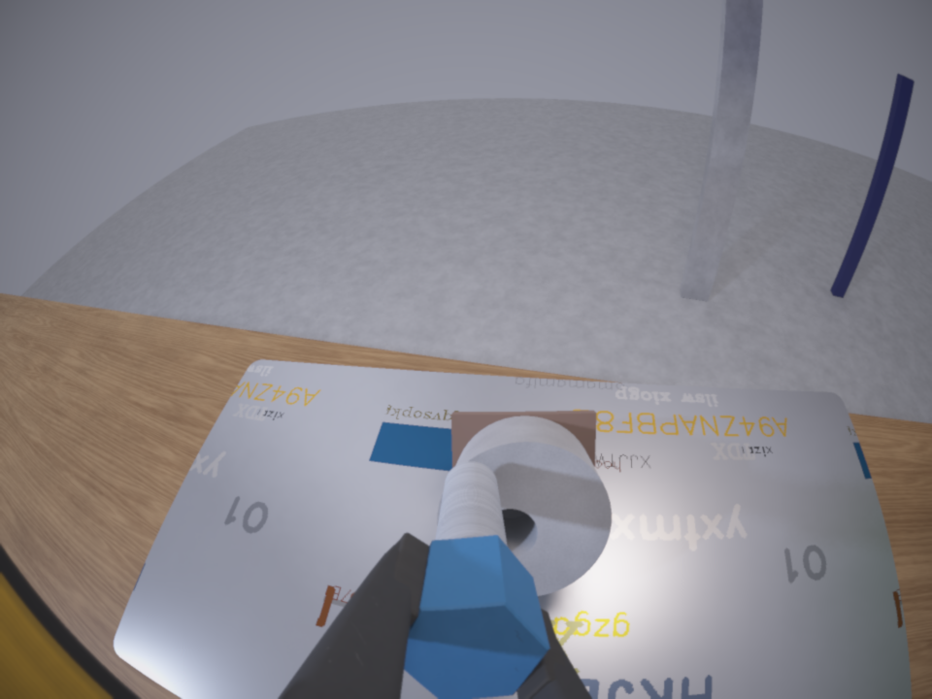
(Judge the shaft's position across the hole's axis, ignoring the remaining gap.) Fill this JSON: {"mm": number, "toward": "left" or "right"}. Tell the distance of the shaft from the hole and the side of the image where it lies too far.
{"mm": 19.6, "toward": "left"}

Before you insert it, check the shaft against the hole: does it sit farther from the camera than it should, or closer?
Closer

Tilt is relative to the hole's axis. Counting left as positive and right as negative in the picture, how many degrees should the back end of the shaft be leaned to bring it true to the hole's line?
6°

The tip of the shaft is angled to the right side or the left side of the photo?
It is angled to the left side.
